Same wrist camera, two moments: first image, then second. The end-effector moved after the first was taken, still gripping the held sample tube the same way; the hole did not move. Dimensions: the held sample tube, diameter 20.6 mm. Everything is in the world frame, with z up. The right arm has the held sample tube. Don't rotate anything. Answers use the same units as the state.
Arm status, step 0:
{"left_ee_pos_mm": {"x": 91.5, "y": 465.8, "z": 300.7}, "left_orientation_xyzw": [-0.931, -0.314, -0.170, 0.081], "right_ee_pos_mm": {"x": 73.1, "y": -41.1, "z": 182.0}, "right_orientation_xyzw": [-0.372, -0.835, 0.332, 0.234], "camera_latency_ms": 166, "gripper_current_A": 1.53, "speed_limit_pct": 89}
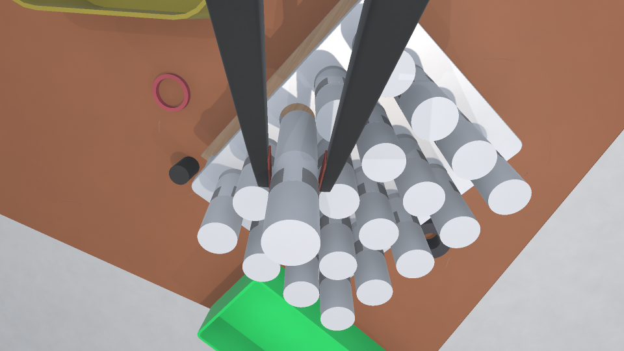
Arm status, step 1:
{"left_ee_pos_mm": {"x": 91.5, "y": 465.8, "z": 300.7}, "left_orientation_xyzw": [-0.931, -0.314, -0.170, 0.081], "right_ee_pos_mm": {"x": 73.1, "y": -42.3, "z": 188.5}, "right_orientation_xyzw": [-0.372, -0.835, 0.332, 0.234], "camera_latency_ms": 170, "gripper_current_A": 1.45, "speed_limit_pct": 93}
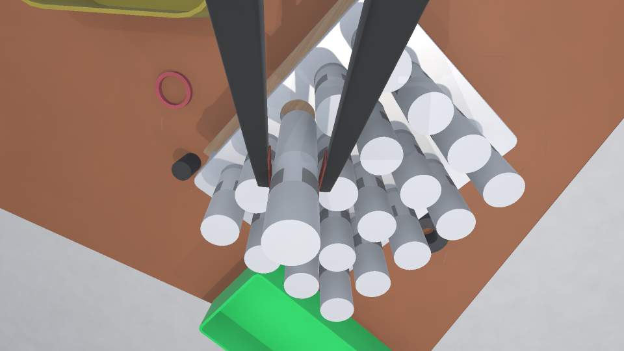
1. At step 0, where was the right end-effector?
{"x": 73.1, "y": -41.1, "z": 182.0}
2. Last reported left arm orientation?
[-0.931, -0.314, -0.170, 0.081]
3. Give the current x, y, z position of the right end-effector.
{"x": 73.1, "y": -42.3, "z": 188.5}
